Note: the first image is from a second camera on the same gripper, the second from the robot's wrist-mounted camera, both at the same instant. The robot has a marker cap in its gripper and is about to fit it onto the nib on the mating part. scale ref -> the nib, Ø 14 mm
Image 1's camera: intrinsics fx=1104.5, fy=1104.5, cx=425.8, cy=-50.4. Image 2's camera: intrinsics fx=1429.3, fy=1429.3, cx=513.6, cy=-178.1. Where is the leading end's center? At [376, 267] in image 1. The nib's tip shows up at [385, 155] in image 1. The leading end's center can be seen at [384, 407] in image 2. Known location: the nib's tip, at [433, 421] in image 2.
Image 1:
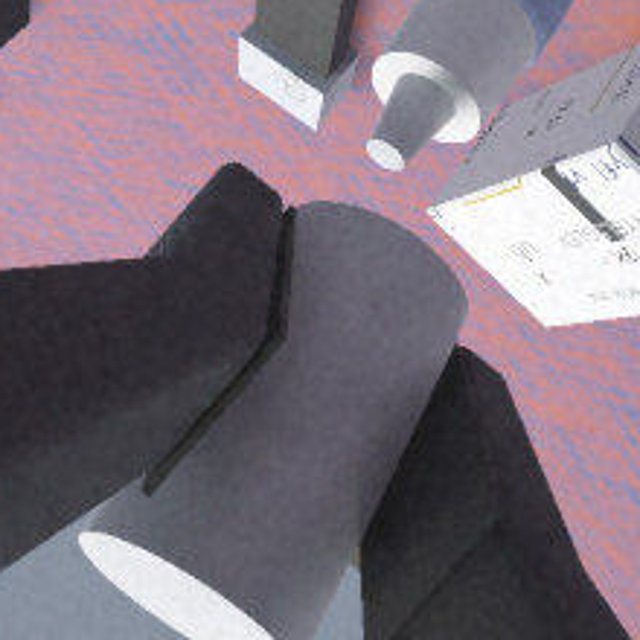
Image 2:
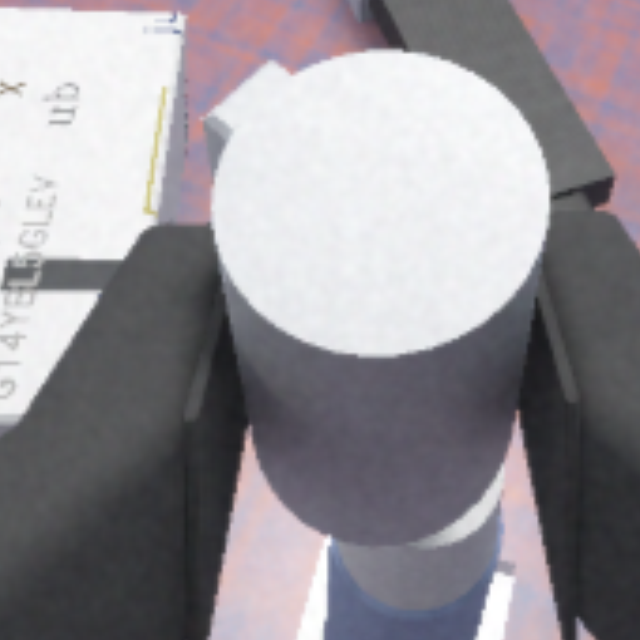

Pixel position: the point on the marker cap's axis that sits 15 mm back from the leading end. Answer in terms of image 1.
[290, 420]
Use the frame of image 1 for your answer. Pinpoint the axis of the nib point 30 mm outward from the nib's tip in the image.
[194, 425]
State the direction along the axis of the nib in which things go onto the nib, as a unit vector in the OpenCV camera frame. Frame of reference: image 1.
[0.48, -0.60, 0.64]
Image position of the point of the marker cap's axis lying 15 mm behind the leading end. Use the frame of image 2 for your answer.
[383, 311]
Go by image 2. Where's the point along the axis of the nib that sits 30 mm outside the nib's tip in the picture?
[467, 211]
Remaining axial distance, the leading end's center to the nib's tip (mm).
11.3 mm
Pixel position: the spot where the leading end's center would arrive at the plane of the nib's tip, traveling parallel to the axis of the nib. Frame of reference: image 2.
[377, 474]
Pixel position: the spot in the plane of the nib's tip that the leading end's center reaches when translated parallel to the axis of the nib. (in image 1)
[437, 174]
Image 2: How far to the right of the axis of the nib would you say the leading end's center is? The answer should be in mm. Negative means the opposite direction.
-3.7
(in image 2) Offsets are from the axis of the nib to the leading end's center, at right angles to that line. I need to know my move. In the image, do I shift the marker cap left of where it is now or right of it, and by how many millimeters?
Right of it, 3.7 mm
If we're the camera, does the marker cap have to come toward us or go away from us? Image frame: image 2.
away from us
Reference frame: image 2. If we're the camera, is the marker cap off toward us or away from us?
toward us
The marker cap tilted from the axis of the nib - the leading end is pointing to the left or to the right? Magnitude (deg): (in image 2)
2 degrees right
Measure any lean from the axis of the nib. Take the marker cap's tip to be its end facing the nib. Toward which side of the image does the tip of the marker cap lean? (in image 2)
Right
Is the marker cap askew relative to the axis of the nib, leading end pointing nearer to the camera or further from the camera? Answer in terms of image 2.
further
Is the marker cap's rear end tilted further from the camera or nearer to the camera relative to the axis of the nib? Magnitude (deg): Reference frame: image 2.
3 degrees nearer
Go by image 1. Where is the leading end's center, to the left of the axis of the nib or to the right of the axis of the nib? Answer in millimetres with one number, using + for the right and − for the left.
5.1
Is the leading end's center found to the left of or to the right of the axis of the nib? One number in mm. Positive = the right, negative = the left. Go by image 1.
5.1
